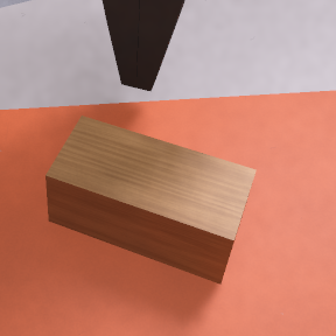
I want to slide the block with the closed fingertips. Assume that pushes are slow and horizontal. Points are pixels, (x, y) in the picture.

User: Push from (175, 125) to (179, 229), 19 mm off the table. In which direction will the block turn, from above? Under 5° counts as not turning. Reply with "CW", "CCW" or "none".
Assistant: CW
